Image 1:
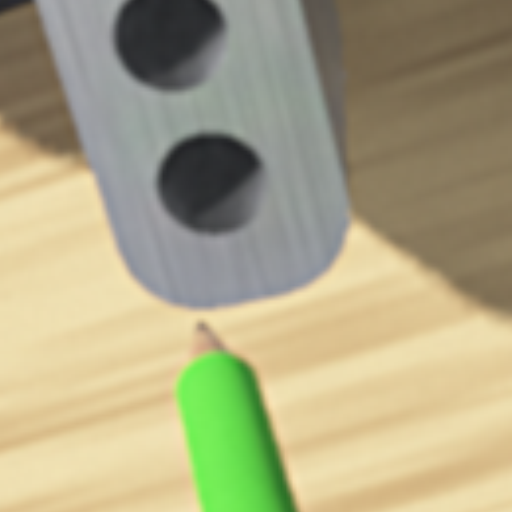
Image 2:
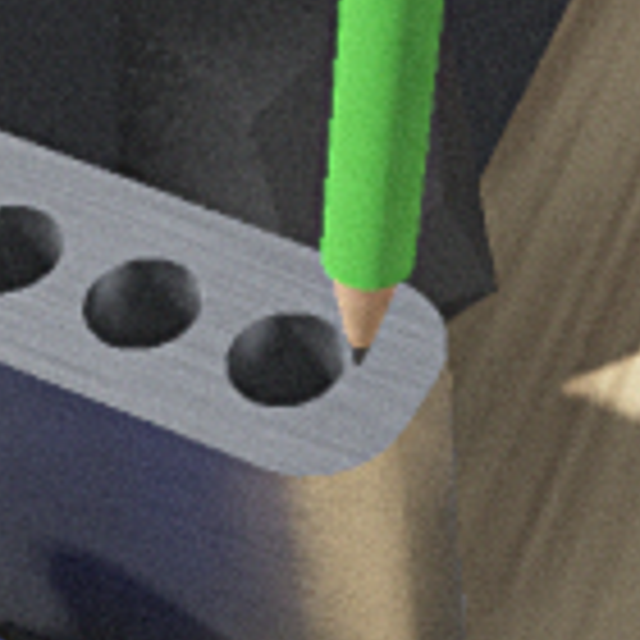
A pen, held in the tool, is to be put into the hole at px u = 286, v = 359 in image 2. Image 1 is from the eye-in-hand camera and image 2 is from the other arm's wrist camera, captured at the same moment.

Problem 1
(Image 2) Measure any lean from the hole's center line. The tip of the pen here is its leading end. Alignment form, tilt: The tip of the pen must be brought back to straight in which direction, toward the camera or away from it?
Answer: The tip must be brought back 6° away from the camera.

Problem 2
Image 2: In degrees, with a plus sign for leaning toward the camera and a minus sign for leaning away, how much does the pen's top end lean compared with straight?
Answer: -6°

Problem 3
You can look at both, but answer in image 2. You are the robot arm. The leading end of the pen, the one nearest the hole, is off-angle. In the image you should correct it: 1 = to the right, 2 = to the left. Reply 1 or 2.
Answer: 1

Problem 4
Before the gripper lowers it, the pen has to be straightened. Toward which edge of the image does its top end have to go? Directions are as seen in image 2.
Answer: Left

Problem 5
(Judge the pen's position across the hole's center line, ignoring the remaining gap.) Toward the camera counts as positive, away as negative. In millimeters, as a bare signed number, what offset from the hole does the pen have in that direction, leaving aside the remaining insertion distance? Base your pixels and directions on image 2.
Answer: 9.7

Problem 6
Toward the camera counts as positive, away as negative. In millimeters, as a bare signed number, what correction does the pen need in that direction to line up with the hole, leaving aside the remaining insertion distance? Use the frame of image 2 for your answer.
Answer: -9.7
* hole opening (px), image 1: (212, 184)
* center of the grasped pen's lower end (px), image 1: (200, 323)
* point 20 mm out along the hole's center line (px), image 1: (201, 263)
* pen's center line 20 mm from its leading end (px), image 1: (225, 419)
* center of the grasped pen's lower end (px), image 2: (358, 363)
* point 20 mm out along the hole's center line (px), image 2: (267, 235)
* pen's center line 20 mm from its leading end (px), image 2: (372, 212)
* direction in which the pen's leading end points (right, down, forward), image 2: [-0.18, 0.78, 0.60]
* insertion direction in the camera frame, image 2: [-0.07, 0.69, 0.72]
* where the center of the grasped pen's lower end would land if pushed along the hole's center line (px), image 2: (365, 423)
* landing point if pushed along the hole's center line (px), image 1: (206, 281)
